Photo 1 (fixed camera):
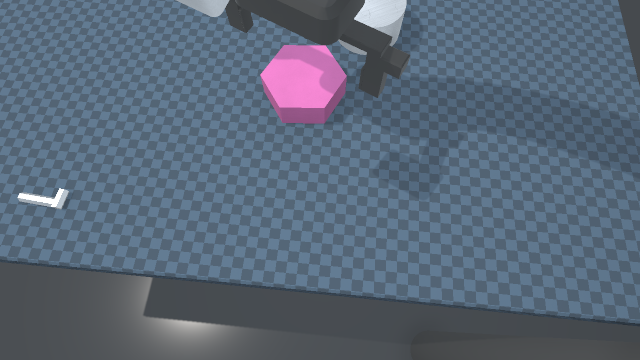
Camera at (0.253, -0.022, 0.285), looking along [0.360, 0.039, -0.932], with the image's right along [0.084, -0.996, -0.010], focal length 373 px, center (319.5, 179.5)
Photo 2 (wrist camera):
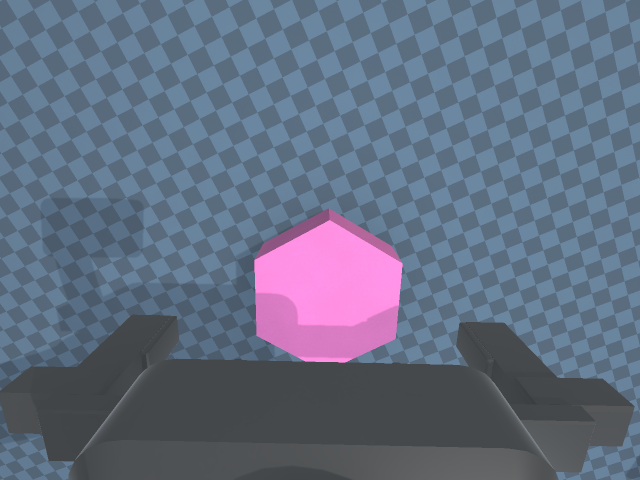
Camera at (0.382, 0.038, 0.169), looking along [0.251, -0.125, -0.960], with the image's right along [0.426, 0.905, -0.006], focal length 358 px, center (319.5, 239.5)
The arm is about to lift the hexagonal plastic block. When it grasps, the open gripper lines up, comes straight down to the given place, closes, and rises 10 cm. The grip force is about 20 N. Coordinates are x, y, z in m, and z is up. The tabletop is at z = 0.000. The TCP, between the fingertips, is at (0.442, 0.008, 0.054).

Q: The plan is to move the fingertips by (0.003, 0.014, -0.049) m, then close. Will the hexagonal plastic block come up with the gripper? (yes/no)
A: yes

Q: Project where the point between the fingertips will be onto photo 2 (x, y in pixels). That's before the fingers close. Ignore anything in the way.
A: (347, 271)

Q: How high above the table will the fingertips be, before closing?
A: 0.005 m

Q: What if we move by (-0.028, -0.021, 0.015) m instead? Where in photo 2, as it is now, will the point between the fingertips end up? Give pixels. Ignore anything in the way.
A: (217, 309)

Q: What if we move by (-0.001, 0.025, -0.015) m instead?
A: (375, 285)
